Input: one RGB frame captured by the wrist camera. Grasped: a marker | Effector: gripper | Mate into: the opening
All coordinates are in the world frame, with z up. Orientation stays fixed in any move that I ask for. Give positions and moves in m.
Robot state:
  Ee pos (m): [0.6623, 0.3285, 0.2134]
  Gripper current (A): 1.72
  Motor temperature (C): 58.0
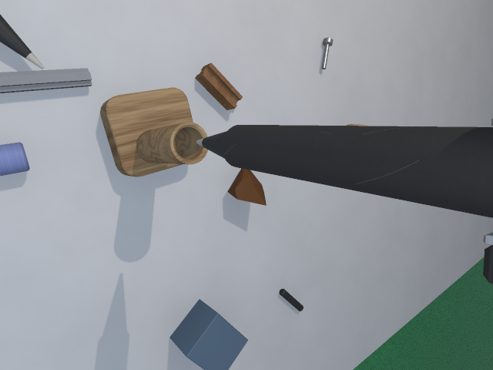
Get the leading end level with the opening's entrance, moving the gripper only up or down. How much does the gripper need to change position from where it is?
[0.0000, 0.0000, -0.0179]
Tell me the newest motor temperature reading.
58.0 C
